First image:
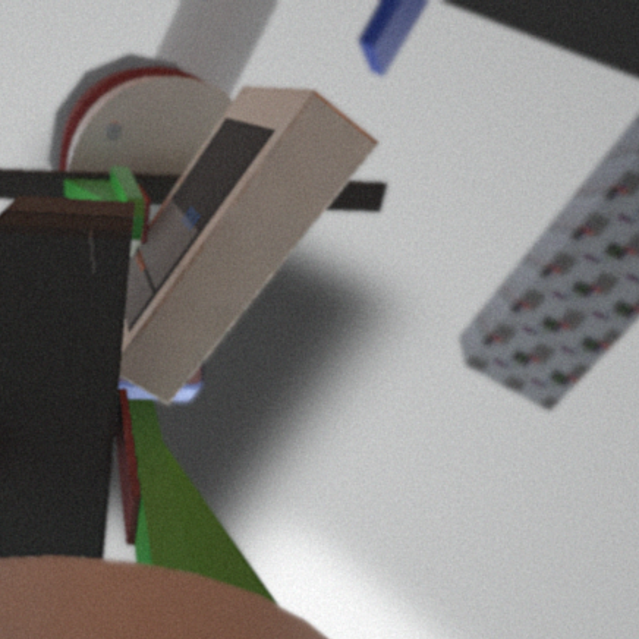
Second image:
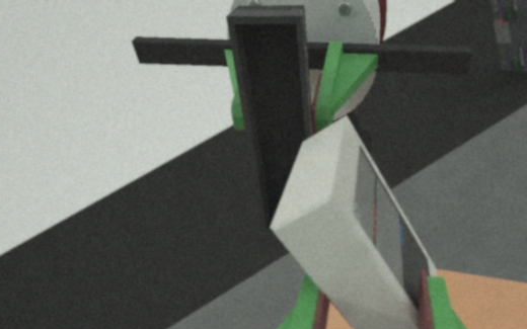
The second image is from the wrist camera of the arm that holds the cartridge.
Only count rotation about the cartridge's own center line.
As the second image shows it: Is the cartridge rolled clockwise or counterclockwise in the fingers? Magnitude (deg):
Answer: counterclockwise, 30°
